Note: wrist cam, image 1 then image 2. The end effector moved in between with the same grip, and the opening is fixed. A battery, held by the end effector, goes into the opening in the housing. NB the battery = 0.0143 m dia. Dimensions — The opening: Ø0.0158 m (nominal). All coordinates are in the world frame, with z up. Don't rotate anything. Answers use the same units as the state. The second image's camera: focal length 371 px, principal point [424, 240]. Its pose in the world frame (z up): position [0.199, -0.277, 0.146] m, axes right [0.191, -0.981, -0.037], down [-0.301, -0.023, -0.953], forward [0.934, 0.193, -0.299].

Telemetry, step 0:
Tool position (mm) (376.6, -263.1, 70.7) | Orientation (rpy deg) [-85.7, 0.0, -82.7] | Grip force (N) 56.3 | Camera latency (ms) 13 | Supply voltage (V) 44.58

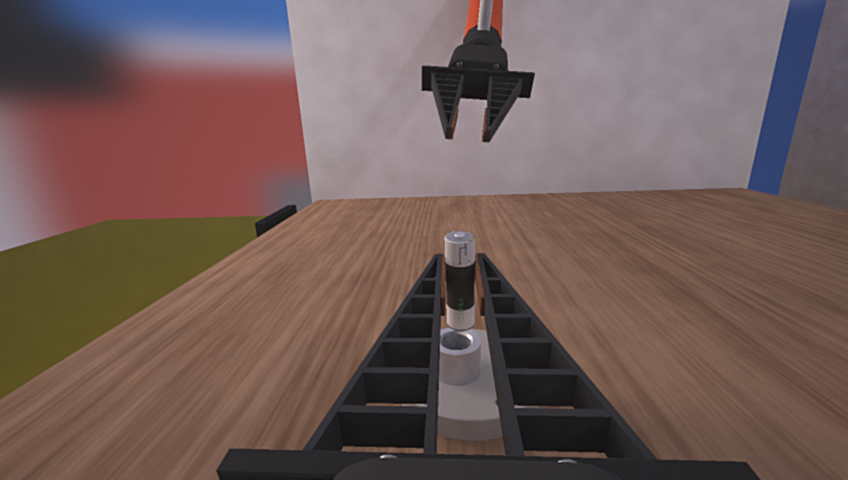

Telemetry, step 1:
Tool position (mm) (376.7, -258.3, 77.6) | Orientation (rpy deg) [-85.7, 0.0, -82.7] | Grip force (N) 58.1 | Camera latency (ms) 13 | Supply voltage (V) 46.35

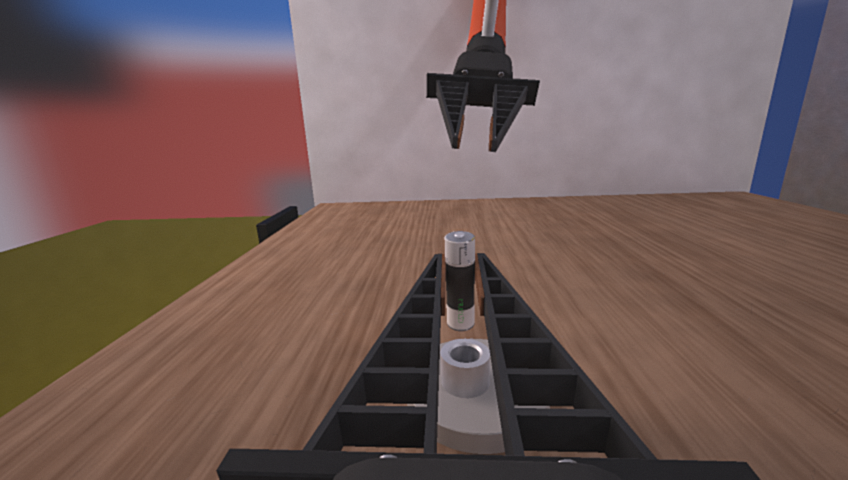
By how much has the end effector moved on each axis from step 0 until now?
(0.1, 4.8, 6.9)

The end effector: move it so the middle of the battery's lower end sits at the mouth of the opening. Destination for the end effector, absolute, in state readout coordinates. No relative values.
(372.5, -260.9, 63.0)
